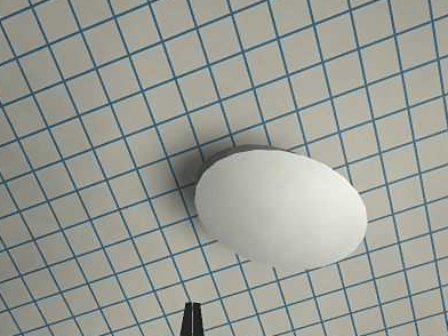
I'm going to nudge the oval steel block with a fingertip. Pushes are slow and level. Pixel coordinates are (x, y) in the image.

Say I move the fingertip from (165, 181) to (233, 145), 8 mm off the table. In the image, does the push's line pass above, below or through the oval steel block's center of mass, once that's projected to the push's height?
Above it

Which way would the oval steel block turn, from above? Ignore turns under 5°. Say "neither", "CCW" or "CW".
CW
